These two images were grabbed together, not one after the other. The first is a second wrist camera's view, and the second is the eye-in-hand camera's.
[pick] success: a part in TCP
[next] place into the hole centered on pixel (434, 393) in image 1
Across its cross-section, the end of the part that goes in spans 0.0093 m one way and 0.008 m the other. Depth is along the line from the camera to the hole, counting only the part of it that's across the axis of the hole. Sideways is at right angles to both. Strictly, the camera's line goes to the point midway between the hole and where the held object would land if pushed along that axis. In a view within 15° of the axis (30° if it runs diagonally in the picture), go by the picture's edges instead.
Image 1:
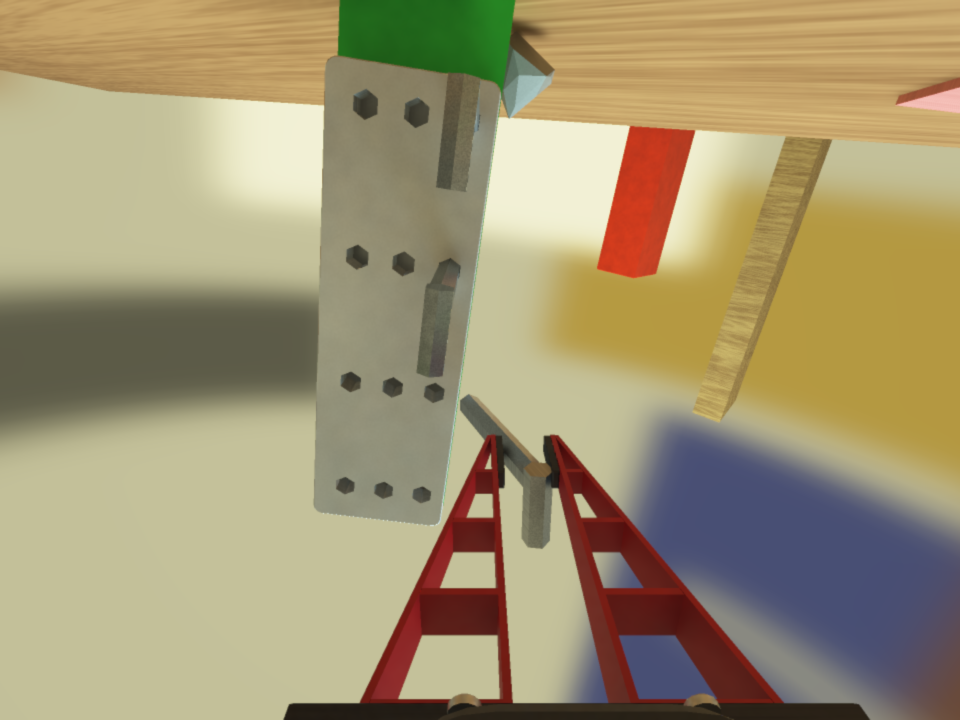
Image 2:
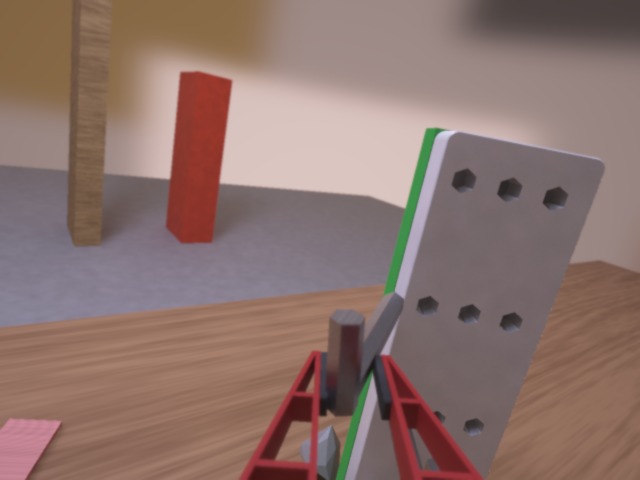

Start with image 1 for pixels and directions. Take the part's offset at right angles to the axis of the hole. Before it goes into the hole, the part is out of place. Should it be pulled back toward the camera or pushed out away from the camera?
Pulled back
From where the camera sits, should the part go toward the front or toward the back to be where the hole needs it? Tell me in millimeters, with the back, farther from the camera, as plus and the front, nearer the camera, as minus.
-1.0 mm
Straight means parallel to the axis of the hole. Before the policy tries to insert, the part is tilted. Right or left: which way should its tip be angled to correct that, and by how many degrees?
Right, 21 degrees
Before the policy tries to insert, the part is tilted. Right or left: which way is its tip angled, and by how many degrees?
Left, 21 degrees
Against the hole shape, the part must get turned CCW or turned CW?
CW
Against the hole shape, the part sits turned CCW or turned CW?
CCW
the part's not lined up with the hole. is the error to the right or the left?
to the right
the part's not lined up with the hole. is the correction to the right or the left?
to the left
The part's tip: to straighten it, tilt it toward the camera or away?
Toward, by 4°.
